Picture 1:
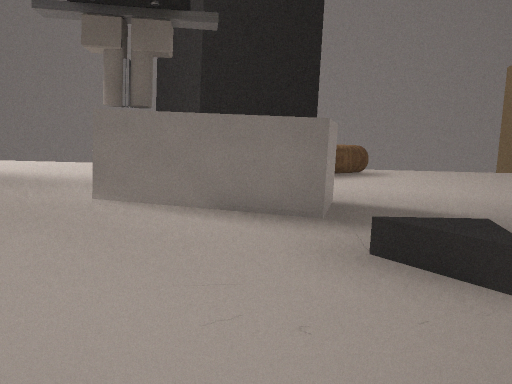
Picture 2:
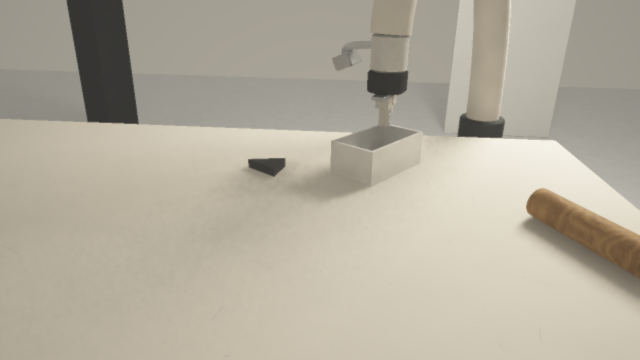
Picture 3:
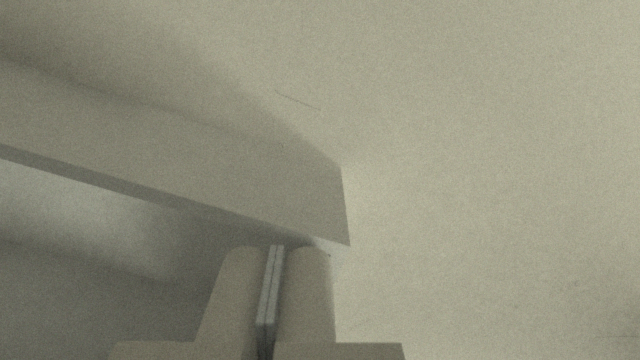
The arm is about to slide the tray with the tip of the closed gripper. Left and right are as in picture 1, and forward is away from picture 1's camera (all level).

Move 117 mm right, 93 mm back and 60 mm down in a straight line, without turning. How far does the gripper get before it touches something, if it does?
About 7 mm
